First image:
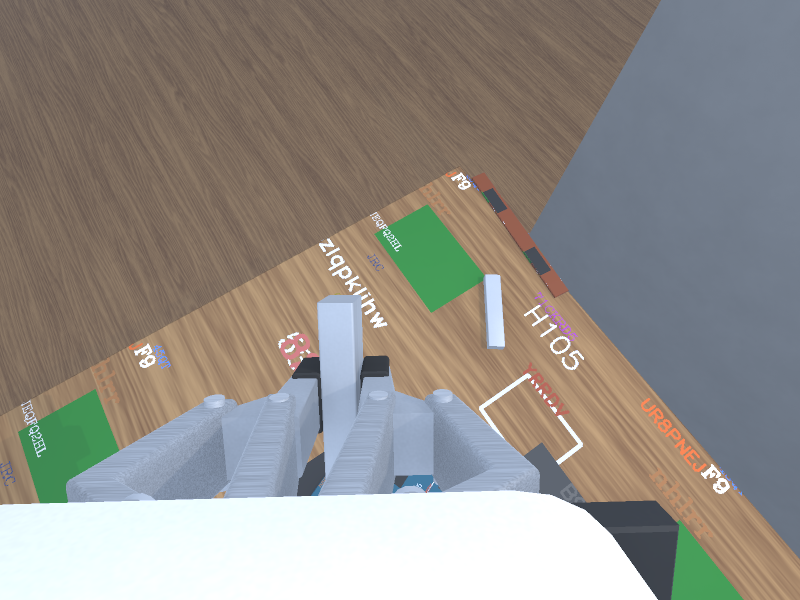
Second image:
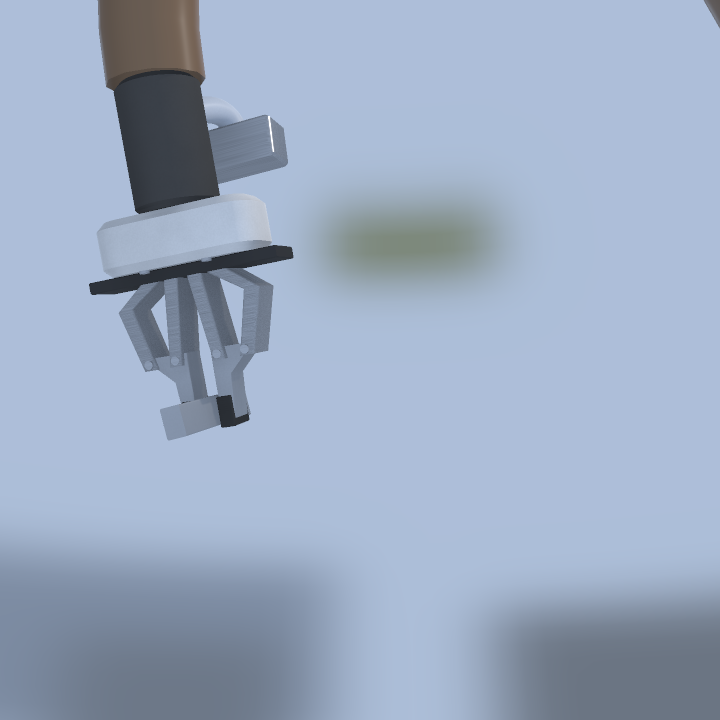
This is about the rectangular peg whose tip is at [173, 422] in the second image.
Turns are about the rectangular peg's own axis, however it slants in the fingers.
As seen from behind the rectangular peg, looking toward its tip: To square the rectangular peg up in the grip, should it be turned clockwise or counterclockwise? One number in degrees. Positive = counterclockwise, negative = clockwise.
5
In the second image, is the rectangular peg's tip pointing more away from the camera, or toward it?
toward
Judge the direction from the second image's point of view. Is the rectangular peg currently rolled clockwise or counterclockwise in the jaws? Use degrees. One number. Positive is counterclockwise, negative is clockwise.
5
